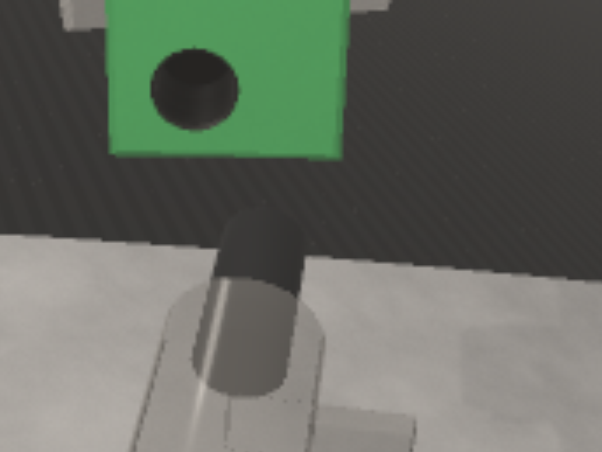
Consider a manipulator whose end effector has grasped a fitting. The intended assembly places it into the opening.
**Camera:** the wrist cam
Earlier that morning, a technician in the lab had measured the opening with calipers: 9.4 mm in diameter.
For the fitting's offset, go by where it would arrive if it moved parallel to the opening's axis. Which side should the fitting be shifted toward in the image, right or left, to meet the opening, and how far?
Left, 7.4 mm

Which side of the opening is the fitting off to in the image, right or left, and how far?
Right, 7.4 mm

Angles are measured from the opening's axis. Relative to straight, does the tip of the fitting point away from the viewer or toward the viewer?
toward

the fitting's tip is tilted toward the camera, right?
yes

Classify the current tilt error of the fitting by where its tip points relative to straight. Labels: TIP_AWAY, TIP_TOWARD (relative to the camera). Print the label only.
TIP_TOWARD

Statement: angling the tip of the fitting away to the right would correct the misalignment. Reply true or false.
false

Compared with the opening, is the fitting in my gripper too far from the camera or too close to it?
It's too far from the camera.

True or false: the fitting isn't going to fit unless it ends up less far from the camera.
True
